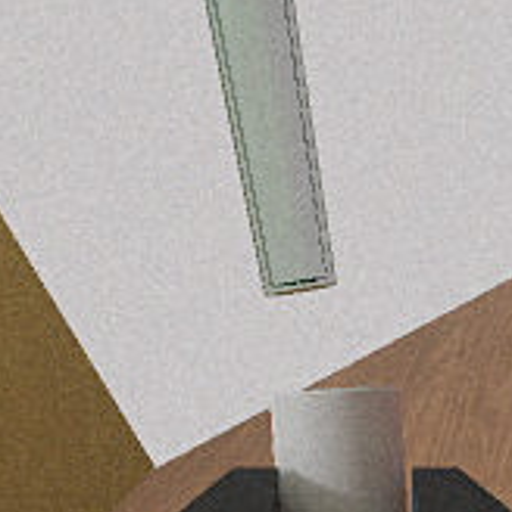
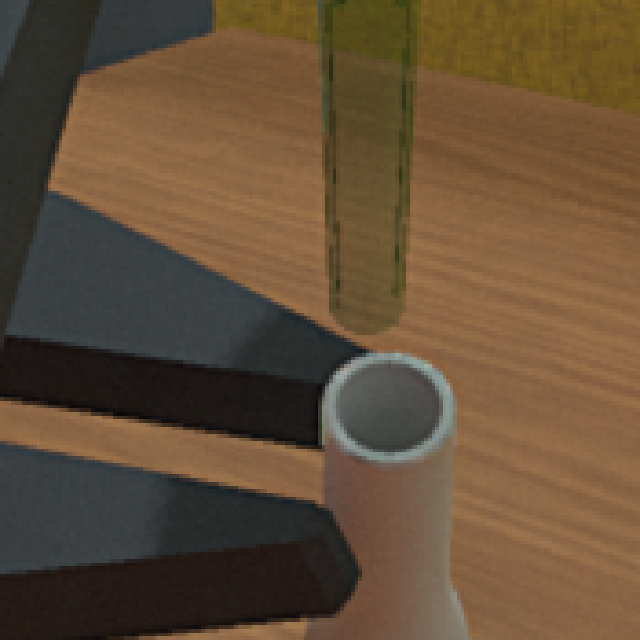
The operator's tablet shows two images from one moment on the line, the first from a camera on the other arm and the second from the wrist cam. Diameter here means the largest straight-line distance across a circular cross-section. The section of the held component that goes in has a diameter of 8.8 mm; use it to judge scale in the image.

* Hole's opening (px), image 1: (334, 390)
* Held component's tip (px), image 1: (300, 290)
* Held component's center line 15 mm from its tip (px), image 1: (273, 136)
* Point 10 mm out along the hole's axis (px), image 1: (326, 289)
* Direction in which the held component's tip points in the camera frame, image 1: [0.17, 0.98, 0.05]
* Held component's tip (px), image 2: (366, 306)
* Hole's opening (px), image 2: (388, 406)
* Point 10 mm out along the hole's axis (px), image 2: (389, 336)
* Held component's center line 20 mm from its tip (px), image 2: (367, 137)
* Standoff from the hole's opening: 9.8 mm
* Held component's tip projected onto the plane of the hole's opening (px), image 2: (366, 374)
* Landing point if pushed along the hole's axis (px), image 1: (308, 391)

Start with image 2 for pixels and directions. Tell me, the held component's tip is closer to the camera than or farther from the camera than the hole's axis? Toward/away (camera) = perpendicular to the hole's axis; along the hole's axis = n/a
Farther

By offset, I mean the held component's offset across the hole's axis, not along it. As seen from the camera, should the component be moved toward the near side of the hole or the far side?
near

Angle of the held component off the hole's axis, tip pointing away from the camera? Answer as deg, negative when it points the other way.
-6

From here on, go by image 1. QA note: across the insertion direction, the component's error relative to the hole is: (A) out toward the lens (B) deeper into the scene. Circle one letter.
A

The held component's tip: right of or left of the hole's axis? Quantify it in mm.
2.5 mm left
